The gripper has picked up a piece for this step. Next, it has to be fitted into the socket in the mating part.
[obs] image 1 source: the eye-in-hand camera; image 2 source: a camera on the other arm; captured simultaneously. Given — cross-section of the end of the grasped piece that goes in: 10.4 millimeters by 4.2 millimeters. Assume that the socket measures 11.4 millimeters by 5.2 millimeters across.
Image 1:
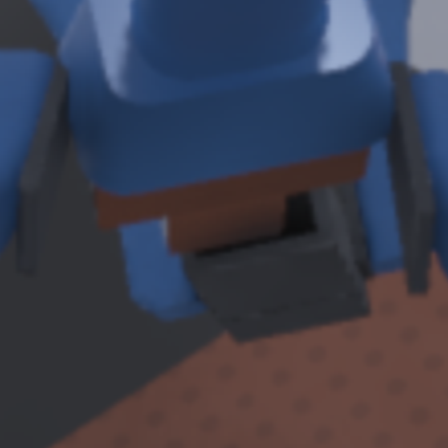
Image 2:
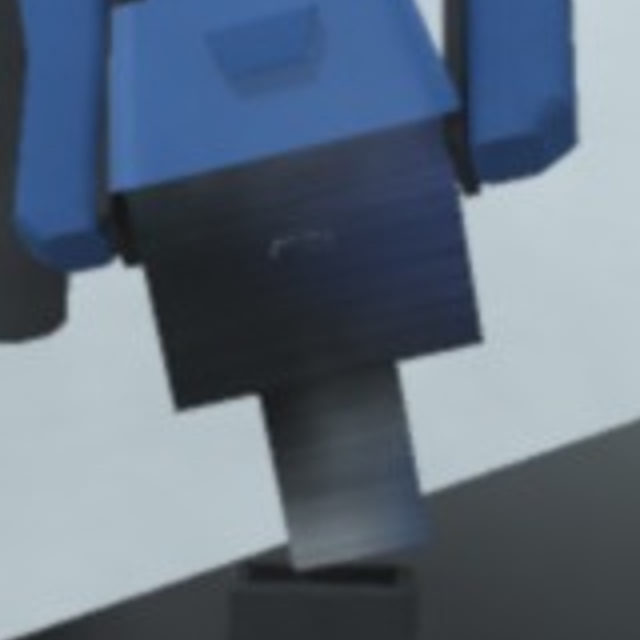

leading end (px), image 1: (219, 225)
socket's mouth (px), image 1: (251, 219)
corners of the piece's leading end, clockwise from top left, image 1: (161, 215), (267, 194), (277, 234), (170, 256)
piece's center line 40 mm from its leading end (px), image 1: (229, 19)
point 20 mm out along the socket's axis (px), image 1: (204, 141)
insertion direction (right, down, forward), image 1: [0.29, 0.35, 0.89]
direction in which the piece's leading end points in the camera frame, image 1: [0.07, 0.40, 0.91]
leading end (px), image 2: (360, 550)
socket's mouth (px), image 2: (323, 574)
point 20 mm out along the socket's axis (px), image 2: (334, 304)
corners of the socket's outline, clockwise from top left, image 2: (250, 564), (398, 568), (399, 585), (247, 581)
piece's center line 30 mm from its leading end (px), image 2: (281, 142)
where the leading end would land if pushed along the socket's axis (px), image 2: (359, 573)
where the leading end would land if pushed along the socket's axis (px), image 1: (223, 231)

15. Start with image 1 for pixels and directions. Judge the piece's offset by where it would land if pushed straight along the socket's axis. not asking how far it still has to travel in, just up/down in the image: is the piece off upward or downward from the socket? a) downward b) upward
a

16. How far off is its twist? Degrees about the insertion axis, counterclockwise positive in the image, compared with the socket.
+4

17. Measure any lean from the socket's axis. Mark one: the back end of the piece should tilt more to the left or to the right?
left

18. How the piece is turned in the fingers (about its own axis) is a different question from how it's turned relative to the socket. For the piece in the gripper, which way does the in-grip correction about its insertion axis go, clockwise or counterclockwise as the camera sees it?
clockwise

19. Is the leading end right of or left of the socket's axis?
left

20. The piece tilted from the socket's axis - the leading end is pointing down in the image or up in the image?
down

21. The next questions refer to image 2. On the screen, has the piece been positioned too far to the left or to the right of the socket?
It has been positioned too far to the right.

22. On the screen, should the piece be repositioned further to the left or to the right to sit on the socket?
It should be repositioned further to the left.
